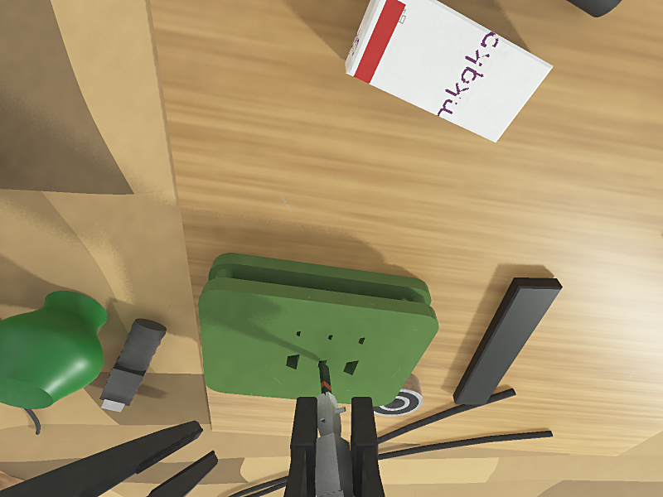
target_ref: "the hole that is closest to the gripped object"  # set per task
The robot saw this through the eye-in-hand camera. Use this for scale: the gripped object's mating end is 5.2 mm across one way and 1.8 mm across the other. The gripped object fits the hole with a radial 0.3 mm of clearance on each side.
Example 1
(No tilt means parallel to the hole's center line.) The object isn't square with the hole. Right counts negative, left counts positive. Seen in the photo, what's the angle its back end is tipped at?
-7°

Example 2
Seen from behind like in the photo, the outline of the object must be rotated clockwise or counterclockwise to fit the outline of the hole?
clockwise

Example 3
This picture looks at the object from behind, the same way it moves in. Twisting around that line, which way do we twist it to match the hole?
Clockwise.

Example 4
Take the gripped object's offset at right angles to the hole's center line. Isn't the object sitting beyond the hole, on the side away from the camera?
No

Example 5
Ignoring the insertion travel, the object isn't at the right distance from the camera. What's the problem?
It's too close to the camera.

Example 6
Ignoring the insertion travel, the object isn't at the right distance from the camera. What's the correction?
Move it farther from the camera.
